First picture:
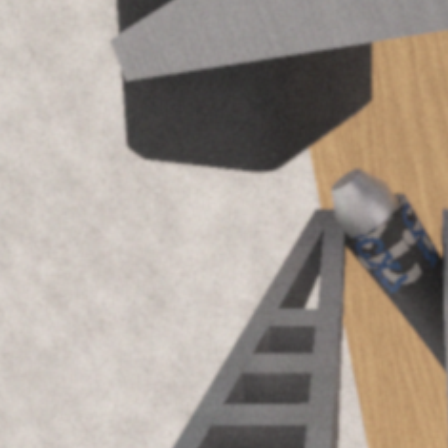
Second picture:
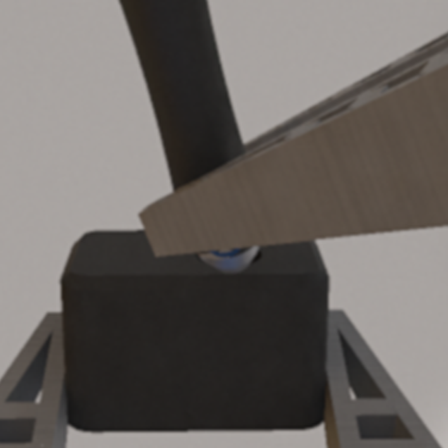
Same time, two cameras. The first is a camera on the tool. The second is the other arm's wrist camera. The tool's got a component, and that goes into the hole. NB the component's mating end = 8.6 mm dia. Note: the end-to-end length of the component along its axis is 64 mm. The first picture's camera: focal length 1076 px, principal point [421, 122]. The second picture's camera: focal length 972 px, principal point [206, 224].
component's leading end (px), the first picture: [346, 179]
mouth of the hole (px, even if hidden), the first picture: [256, 141]
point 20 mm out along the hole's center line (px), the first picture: [261, 271]
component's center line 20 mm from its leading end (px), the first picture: [423, 289]
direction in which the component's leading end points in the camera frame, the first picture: [-0.53, -0.80, -0.26]
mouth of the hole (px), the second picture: [228, 254]
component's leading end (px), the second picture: [233, 258]
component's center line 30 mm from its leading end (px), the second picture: [187, 88]
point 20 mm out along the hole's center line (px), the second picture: [229, 120]
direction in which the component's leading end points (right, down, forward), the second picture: [0.19, 0.65, 0.74]
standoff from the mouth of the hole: 4.2 mm
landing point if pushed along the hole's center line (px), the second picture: [232, 287]
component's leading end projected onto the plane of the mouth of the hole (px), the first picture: [345, 150]
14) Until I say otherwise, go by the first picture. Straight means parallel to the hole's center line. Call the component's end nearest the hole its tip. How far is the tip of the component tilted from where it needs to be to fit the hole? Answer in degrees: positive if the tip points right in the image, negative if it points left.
-33°
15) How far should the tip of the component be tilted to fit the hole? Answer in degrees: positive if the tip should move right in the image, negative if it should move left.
+33°
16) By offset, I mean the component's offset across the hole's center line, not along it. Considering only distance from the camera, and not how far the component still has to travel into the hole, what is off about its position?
It is too close to the camera
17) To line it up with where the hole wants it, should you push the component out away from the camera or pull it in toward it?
Push out
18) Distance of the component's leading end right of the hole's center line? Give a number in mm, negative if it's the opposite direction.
12.3
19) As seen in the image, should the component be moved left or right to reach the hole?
Left
